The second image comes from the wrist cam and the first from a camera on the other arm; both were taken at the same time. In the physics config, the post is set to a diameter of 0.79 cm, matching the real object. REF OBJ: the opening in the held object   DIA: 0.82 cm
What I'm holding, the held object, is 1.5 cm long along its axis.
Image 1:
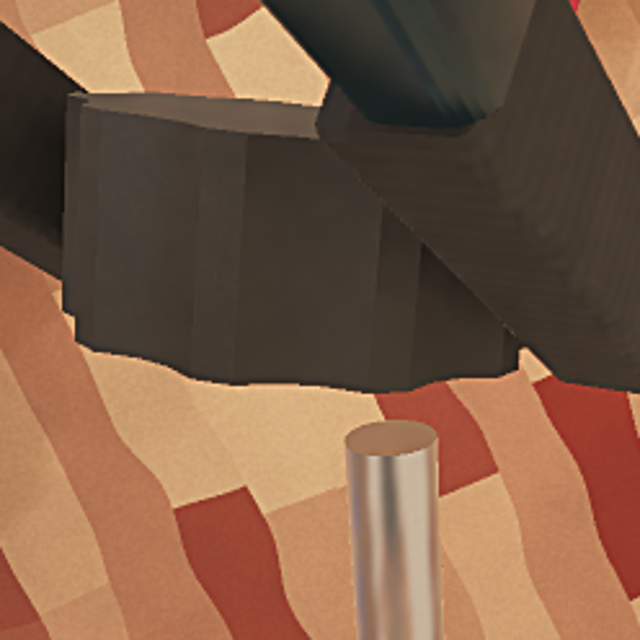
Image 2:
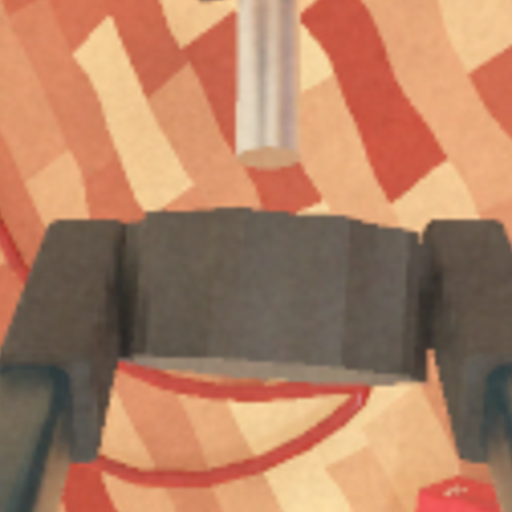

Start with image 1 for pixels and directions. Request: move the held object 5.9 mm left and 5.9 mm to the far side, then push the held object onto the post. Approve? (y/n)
No. That move goes the wrong way. Tilt the held object's back end 8° left and 3° to the near side, pivoting on its leading end. Shift the held object 5.9 mm right and 5.9 mm to the far side. Then push it straight on.
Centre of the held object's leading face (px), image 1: (308, 324)
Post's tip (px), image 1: (390, 437)
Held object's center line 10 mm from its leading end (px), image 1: (318, 193)
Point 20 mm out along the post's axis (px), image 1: (379, 205)
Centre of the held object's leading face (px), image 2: (281, 236)
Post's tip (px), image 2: (268, 157)
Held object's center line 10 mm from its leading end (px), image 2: (274, 323)
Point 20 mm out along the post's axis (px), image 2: (268, 318)
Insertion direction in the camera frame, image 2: [0.00, -0.96, 0.28]
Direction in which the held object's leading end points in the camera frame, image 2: [0.07, -0.98, 0.16]
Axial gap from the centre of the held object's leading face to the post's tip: 12.3 mm
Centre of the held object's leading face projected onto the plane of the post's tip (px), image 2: (280, 134)
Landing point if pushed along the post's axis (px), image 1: (319, 472)
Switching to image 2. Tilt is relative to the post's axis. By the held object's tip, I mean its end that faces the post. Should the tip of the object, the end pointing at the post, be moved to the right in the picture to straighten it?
No
